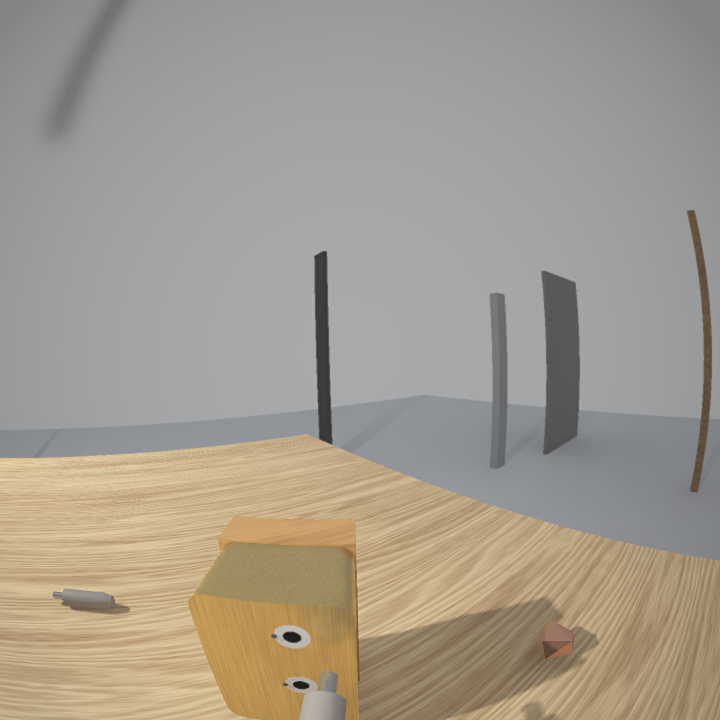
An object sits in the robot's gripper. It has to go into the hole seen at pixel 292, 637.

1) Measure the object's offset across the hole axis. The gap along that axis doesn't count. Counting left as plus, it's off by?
-13 mm
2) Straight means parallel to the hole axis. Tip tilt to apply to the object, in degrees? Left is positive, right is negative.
+3°
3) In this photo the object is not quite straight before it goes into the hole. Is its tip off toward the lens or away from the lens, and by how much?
Toward the lens, 4°
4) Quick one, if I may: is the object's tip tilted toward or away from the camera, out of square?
Toward
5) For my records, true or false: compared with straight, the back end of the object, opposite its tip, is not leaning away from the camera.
False
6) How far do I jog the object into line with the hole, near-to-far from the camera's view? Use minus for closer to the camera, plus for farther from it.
-7 mm
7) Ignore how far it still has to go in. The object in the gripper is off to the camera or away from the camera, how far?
Away from the camera, 7 mm.
